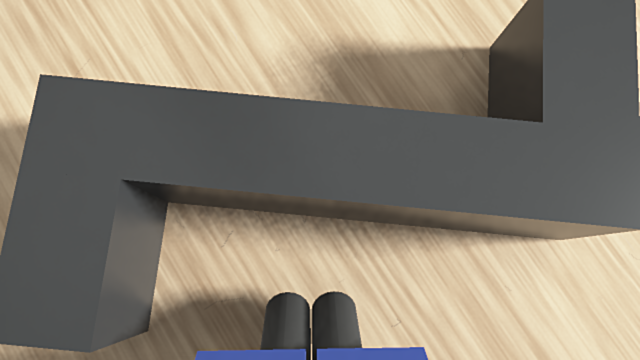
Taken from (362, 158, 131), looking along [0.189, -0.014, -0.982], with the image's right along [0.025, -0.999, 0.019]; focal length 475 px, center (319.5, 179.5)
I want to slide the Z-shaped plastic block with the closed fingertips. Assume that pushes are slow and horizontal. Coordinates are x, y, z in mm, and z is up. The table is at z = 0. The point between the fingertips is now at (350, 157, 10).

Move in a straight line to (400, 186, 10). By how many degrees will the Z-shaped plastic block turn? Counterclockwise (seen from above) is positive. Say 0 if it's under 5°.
-19
